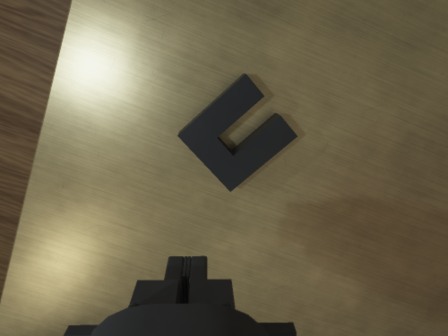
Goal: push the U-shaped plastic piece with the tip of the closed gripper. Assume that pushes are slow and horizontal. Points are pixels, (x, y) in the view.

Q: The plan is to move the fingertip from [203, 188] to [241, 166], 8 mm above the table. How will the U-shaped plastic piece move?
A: It slides, and turns counterclockwise by about 30° (seen from above).

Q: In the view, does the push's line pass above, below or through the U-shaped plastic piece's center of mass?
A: Below it

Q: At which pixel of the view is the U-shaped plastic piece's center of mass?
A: [233, 136]

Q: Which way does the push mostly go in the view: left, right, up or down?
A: right
